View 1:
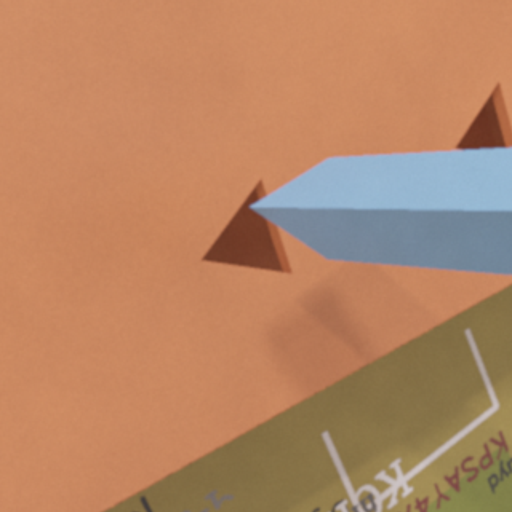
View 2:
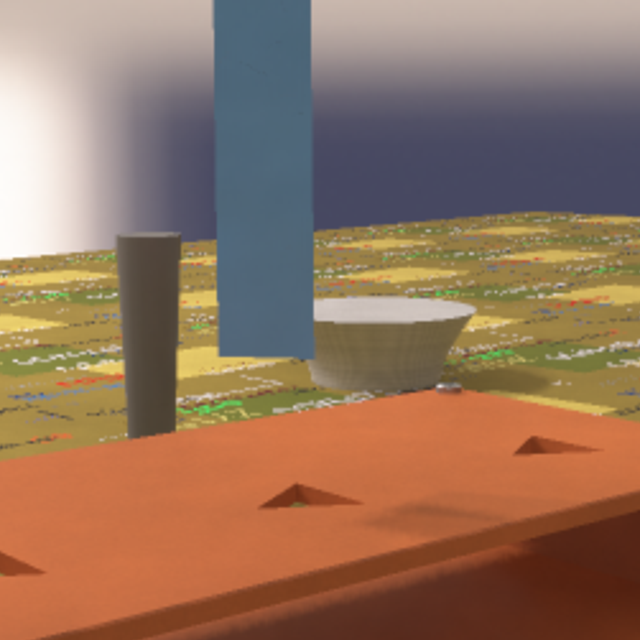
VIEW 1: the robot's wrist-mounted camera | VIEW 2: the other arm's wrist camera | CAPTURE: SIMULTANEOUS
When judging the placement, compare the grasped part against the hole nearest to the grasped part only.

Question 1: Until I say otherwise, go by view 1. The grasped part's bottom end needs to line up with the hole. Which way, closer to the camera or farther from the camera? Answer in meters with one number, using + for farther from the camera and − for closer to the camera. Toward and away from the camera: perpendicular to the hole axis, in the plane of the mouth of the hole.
0.0043
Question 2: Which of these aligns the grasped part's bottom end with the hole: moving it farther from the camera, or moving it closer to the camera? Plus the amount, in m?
farther, 0.0043 m
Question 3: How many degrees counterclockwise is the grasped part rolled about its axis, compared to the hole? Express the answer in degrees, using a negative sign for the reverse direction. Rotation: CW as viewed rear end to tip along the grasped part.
-21.8
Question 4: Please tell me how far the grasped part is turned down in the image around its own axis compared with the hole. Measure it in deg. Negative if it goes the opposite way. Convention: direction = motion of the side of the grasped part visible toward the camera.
-21.8
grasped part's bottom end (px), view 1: (303, 208)
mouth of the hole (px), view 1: (252, 237)
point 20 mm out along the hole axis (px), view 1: (309, 240)
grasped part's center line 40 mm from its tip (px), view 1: (458, 210)
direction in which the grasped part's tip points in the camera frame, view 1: [-0.60, -0.02, 0.80]
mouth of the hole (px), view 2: (306, 498)
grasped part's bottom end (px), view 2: (272, 353)
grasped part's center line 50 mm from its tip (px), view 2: (269, 66)
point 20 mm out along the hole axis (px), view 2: (305, 383)
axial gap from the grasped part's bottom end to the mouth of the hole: 0.0246 m
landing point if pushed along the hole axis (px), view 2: (274, 492)
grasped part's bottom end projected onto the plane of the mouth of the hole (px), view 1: (232, 207)
